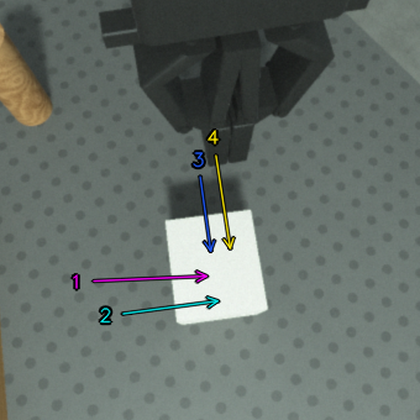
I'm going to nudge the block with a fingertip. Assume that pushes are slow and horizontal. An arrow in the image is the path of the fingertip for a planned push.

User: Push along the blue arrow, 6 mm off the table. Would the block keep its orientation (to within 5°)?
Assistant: Yes
